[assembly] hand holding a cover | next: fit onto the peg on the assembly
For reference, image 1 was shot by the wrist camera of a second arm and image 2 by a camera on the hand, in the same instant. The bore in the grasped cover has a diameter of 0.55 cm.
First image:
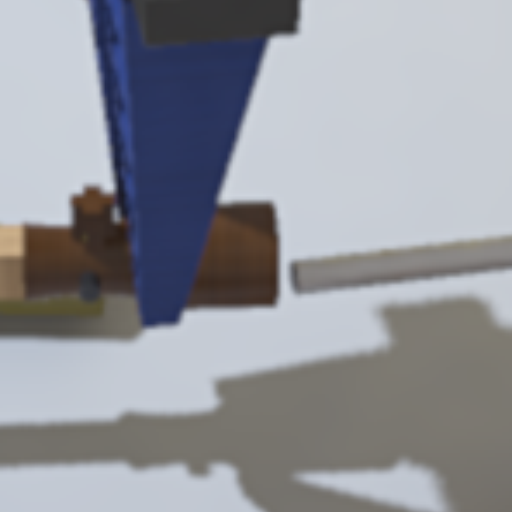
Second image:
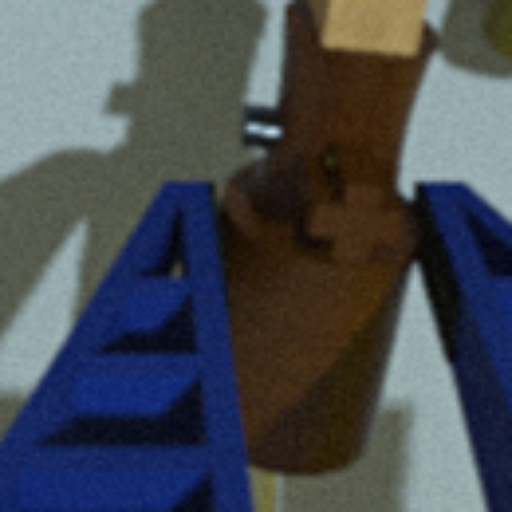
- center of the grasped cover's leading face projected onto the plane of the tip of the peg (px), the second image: (277, 438)
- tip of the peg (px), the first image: (292, 278)
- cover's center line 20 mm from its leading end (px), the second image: (322, 205)
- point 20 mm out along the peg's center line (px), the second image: (267, 203)
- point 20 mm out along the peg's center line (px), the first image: (153, 294)
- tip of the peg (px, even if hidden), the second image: (256, 409)
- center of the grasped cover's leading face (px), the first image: (274, 254)
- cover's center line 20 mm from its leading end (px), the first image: (133, 258)
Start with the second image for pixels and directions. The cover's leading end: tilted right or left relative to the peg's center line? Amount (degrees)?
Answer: 7° left
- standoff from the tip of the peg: 0.23 cm
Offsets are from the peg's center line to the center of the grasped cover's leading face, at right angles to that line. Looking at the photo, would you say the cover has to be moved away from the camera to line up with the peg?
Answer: Yes
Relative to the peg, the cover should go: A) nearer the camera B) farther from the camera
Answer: B
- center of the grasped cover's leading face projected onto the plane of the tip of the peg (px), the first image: (291, 252)
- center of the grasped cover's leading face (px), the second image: (278, 415)
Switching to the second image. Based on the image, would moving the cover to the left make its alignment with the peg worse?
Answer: No
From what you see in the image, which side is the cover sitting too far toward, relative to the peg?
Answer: The right
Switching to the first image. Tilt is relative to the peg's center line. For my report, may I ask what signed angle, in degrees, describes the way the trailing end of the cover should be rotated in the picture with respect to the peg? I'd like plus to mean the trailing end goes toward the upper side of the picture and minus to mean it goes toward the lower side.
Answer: -5°
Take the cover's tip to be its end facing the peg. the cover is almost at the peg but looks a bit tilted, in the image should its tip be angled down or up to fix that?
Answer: its tip should be angled up.
